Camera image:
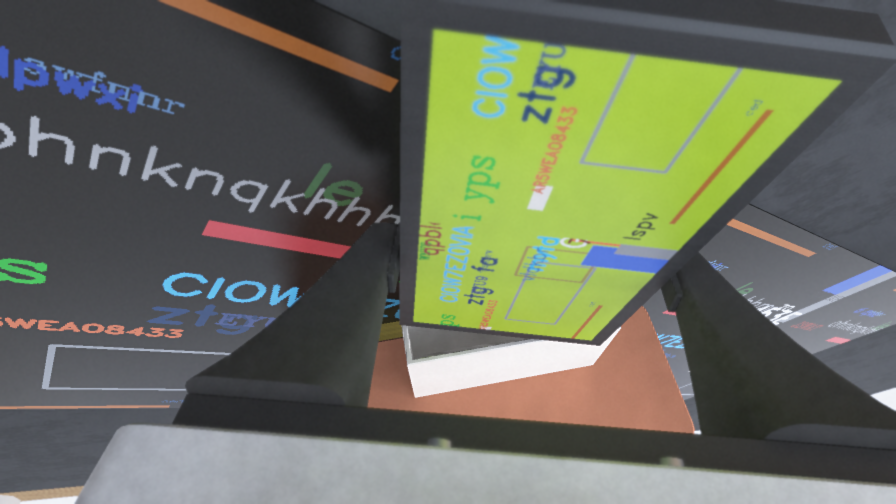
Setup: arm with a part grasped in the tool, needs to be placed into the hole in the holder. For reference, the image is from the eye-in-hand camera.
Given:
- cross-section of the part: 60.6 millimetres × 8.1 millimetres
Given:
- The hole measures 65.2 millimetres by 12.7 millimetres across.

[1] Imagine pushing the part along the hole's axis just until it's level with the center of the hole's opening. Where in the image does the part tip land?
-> (498, 332)
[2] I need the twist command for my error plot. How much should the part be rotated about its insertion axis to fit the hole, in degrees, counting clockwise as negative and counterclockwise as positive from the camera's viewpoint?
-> 15°
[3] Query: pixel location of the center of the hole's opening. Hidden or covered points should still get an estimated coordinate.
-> (510, 322)
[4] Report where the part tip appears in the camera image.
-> (500, 324)
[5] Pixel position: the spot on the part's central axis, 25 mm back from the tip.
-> (516, 289)
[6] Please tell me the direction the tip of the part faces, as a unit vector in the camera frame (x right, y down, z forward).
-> [-0.08, 0.49, 0.87]
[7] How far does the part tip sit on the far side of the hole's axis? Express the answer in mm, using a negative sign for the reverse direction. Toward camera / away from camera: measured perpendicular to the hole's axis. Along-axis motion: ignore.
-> -4.3
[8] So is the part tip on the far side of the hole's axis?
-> no
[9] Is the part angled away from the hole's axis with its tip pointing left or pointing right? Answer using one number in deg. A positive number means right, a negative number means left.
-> -5
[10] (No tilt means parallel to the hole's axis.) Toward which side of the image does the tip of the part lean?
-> Left
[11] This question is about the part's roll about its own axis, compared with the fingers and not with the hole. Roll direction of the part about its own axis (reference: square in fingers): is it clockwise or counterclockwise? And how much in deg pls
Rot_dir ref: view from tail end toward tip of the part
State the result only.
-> 0°
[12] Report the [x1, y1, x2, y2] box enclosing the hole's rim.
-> [406, 287, 614, 359]
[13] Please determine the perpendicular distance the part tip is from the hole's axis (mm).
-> 5.2
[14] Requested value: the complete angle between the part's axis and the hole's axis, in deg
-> 5
